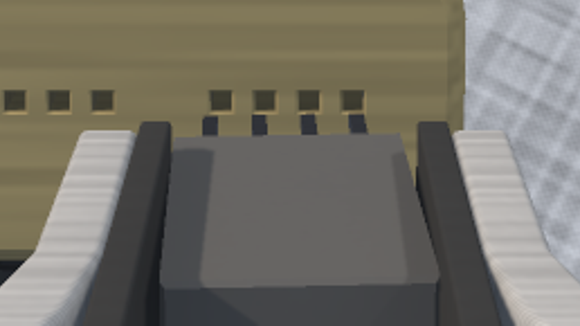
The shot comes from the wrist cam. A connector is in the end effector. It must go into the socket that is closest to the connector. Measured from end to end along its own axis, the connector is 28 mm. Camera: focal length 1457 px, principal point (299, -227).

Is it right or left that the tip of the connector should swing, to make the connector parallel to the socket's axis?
Right

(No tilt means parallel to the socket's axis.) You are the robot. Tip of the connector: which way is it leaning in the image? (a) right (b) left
b

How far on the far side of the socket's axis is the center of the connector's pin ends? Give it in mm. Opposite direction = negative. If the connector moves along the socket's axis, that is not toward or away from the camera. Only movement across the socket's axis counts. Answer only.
-2.5

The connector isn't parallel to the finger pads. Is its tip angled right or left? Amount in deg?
Left, 3°
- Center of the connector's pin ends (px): (283, 121)
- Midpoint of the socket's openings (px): (287, 102)
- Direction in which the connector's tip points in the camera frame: [-0.04, -0.15, 0.99]
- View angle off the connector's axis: 22°
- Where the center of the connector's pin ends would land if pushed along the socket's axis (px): (284, 71)
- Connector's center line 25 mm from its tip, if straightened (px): (278, 287)
